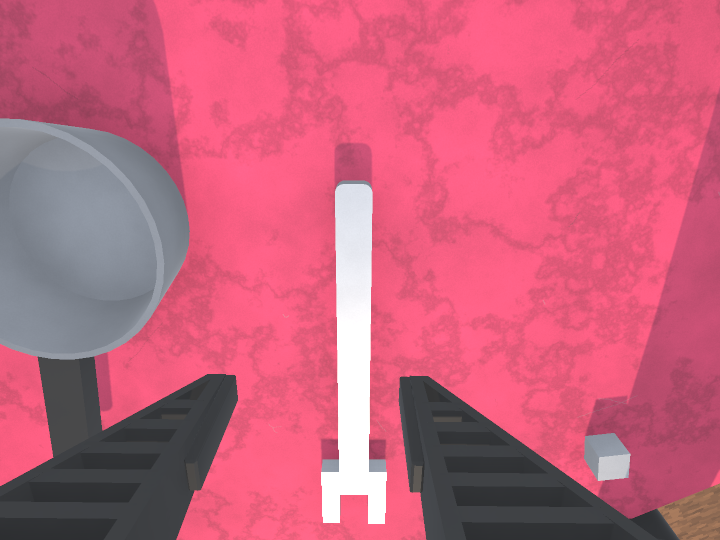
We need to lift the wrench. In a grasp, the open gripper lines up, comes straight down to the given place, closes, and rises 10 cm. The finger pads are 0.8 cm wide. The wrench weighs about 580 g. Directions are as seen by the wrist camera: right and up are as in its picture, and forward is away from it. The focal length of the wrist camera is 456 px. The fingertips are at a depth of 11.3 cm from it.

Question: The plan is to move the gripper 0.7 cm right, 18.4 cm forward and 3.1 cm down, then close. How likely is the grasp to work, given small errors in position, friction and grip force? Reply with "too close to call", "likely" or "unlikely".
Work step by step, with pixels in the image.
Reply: Open fingertips: [324, 361] and [386, 362]
Their height above the table: 0.8 cm
Way in: clear.
The fingers overlap it by 0.5 cm from their tips.
Width at the pads: 2.0 cm
Once gripped, the pads press on it head-on.
Weight: about 580 g
Center of mass: [353, 388], 2.1 cm horizontally from the middle of where it's gripped
The pads can hold that.
Answer: likely

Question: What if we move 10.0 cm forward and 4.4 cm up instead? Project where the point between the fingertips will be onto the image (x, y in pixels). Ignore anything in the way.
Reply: [337, 238]

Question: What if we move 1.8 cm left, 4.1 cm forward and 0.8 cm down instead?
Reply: [277, 380]

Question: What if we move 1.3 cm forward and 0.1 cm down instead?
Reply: [321, 379]

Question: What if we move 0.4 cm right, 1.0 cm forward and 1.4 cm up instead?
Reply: [335, 327]
